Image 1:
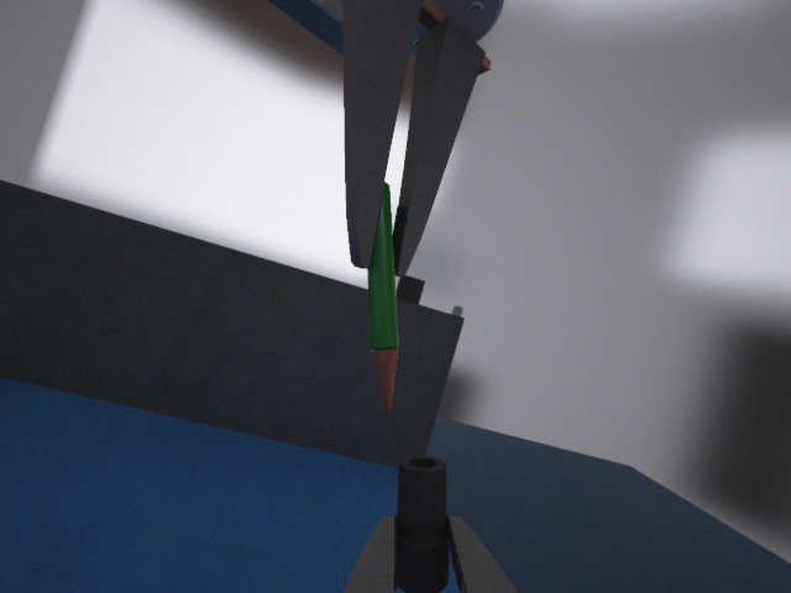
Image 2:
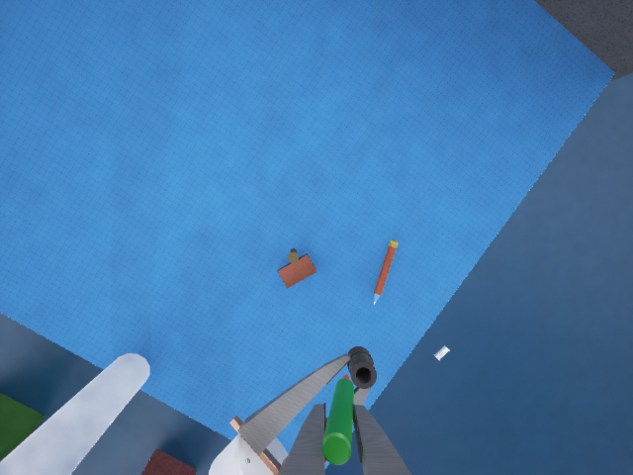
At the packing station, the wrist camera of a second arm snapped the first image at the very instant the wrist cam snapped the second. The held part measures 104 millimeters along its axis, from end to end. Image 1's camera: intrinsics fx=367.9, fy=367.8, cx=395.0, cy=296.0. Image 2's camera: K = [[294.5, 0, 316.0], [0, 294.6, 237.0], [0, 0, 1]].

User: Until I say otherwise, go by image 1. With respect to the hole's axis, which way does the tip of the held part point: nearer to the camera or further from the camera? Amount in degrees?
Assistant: Further, 2 deg
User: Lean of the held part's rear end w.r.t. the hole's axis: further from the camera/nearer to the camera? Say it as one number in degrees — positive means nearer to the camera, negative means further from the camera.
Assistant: 2
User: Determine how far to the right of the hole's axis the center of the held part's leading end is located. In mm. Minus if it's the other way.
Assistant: -16.0
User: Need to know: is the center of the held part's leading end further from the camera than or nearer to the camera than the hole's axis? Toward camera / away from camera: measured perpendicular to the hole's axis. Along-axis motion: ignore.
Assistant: Nearer
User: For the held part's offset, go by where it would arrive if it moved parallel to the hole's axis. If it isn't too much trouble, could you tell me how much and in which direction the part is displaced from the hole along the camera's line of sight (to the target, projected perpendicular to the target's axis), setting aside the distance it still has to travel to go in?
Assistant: 5.9 mm toward the camera
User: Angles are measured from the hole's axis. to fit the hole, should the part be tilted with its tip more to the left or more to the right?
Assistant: left
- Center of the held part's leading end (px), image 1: [388, 411]
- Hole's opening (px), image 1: [422, 462]
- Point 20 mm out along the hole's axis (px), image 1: [423, 417]
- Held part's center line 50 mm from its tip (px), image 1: [382, 299]
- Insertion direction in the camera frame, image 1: [-0.03, 0.99, -0.12]
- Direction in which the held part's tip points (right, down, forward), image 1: [0.06, 0.99, -0.09]
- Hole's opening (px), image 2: [363, 375]
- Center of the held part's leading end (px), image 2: [346, 375]
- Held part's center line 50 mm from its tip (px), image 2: [343, 400]
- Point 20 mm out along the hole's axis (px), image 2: [366, 384]
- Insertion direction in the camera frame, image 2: [0.06, 0.12, 0.99]
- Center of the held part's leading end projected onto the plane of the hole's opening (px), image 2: [345, 365]
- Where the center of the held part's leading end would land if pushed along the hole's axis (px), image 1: [386, 465]
